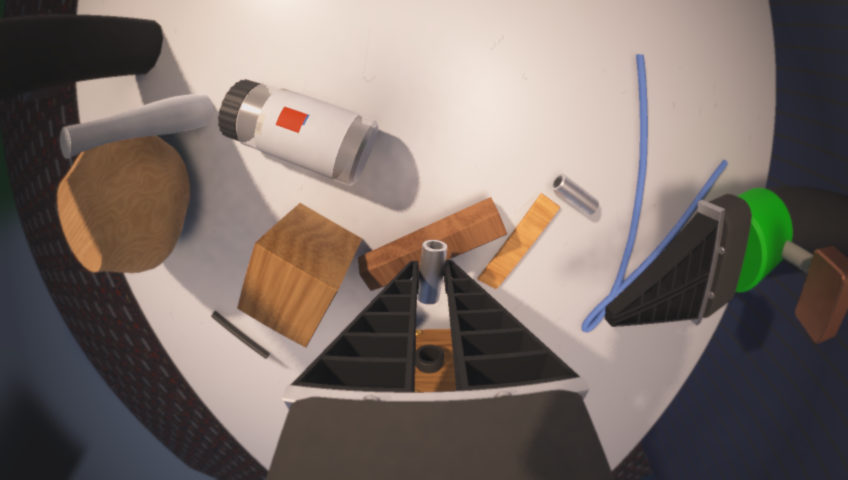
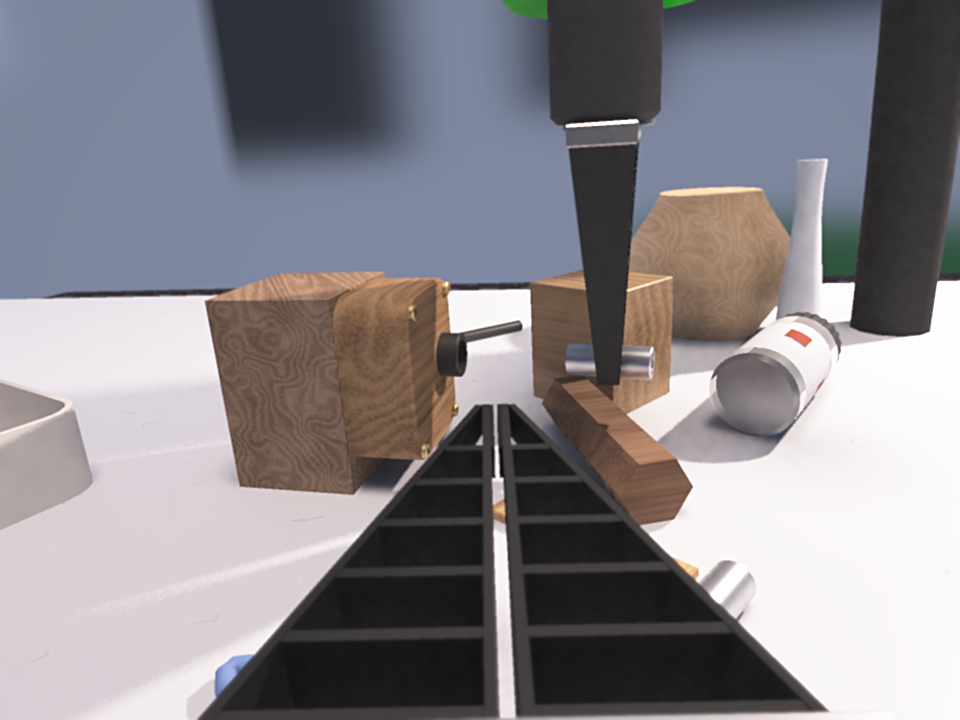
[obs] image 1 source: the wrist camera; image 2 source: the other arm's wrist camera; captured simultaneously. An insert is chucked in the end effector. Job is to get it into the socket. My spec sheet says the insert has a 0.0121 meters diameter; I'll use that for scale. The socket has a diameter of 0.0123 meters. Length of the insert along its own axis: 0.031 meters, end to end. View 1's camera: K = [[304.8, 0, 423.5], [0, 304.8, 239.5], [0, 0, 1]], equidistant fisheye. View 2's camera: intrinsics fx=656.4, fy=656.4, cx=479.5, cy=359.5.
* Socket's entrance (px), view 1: (429, 354)
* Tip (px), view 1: (427, 297)
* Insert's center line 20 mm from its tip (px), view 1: (432, 264)
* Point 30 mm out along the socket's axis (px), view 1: (428, 316)
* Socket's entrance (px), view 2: (462, 354)
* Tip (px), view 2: (569, 358)
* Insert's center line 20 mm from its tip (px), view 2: (622, 361)
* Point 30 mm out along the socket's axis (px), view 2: (537, 356)
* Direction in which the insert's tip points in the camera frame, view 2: [-0.93, -0.06, 0.36]
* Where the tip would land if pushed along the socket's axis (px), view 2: (462, 356)
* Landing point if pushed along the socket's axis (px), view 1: (429, 353)

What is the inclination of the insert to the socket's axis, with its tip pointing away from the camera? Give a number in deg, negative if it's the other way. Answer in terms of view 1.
0

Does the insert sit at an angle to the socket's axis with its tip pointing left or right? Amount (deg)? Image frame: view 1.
8 degrees left

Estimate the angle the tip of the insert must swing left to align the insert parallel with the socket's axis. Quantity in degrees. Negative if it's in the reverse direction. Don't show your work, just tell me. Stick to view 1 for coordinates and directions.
-8

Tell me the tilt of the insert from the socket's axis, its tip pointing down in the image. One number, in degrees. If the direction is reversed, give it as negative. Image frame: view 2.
-2

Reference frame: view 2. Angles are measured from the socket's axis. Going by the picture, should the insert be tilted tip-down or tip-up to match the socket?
tip-down
